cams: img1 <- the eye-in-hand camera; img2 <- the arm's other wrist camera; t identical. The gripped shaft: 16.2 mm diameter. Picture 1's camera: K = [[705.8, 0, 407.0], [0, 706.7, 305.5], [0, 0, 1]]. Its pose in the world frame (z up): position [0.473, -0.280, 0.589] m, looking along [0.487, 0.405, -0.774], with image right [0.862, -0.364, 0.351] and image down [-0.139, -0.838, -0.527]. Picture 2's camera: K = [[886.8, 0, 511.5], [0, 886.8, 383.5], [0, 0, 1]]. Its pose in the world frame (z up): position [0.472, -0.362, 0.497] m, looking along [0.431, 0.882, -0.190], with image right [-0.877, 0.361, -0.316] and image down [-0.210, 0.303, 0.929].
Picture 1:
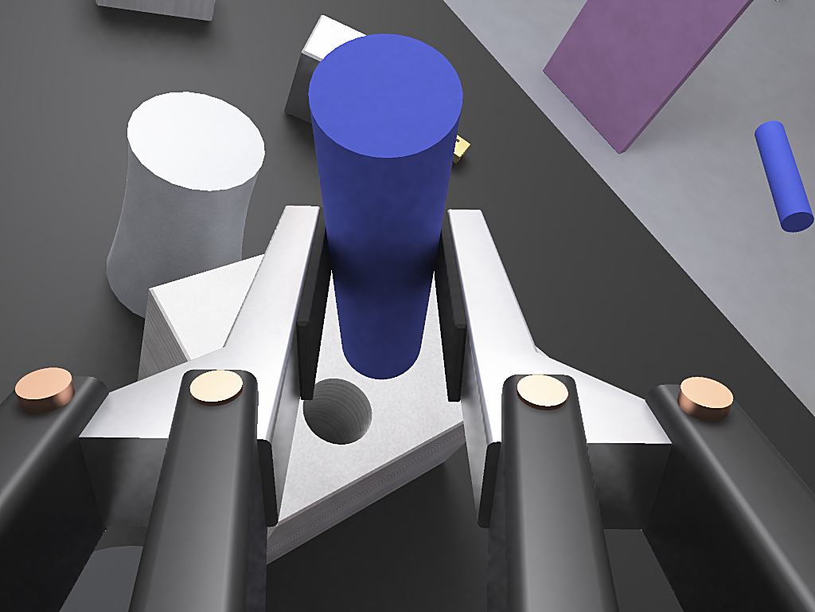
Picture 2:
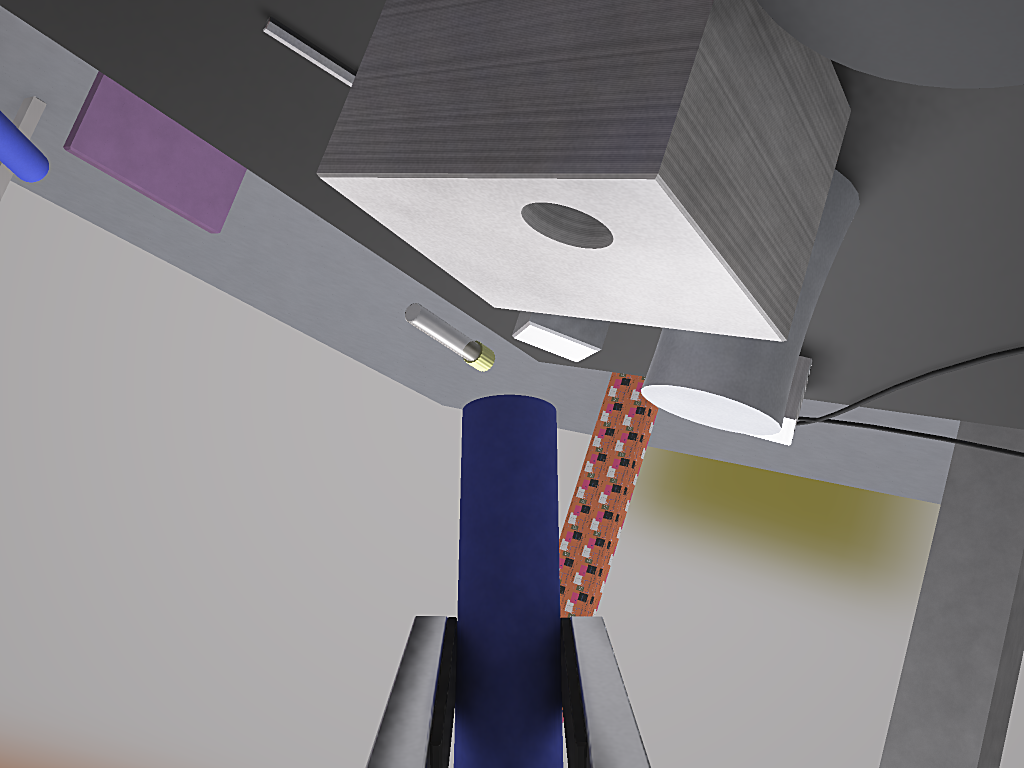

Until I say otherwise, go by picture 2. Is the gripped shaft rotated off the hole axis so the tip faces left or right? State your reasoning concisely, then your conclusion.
Tip at (509, 412)
50 mm back along its center line: (508, 722)
If it were straight, that would be at (411, 701)
The difference has a component of 95.2 px right
At about 6.41 px/mm, that's 95.2 / 6.41 = 14.9 mm
Its rear end leans asin(14.9 / 50) = 17° that way, so its tip points left
Final answer: left
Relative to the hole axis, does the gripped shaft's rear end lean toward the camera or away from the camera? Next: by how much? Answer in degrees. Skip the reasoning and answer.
13° toward
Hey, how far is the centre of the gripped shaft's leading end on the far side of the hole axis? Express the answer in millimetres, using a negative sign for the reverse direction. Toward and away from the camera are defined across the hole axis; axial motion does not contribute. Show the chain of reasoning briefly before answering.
Picture 2: tip at (509, 412), hole at (566, 226)
Picture 1: tip at (381, 341), hole at (338, 410)
Let g be the gap along the axis, d the offset away from picture 2's camera, and s the offset to the right in picture 2
s ≈ 0.9 mm
In picture 2 it looks 32.9 mm out along the axis: 0.93 g + 0.37 d = 32.9
In picture 1 it looks 16.4 mm out along the axis: 0.49 g + 0.79 d - 0.36 s = 16.4
Solving: g = 35.8 mm, d = -1.0 mm
Final answer: -1.0
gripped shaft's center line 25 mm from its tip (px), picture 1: (382, 290)
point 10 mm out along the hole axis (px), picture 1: (349, 392)
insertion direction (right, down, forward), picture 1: [-0.35, 0.53, 0.77]
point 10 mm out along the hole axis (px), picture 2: (549, 276)
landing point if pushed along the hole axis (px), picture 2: (572, 226)
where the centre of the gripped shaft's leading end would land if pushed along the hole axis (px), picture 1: (334, 413)
